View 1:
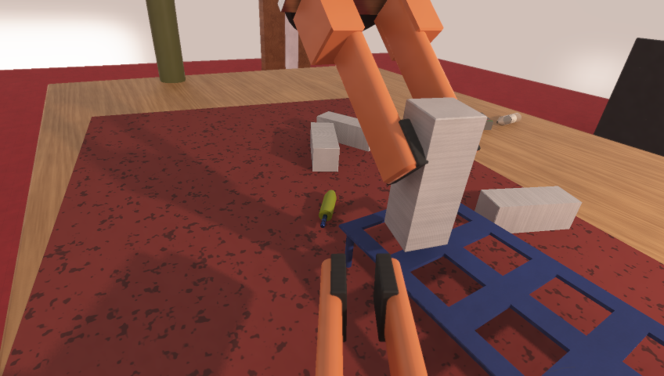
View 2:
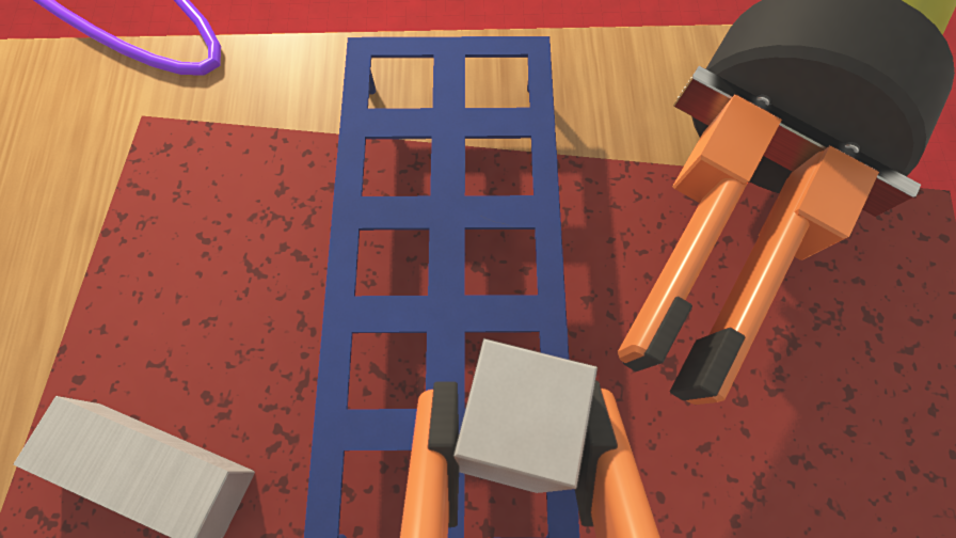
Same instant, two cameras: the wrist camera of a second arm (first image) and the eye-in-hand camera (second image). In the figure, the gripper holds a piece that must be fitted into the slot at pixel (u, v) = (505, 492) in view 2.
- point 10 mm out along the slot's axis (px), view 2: (507, 493)
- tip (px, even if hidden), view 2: (506, 442)
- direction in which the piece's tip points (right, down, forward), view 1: [-0.07, 0.85, 0.53]
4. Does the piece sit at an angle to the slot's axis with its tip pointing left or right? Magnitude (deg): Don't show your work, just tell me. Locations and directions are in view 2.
1° left
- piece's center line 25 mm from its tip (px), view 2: (512, 434)
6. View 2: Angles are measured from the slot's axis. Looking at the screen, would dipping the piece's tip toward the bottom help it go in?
No
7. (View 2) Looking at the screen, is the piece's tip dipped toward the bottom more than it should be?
Yes
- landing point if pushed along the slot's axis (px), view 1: (411, 248)
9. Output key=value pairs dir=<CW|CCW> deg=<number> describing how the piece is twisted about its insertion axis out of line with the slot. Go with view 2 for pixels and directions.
dir=CW deg=15
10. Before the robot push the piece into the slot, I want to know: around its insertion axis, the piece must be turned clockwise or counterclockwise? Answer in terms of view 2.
Counterclockwise
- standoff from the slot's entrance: 10.8 mm
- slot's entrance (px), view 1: (393, 233)
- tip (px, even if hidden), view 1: (414, 233)
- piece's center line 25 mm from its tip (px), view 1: (423, 195)
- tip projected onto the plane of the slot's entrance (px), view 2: (505, 443)
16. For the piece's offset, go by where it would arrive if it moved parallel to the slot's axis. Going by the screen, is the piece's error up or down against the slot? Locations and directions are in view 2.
The error is up on the screen.
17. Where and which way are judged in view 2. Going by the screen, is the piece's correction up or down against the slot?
The correction is down on the screen.
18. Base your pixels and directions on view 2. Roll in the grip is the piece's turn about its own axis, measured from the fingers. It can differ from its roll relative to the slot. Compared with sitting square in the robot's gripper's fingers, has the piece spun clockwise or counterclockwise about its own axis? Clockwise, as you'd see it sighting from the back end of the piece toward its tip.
clockwise
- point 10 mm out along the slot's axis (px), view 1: (395, 219)
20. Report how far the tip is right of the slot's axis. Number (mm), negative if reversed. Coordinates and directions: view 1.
11.5
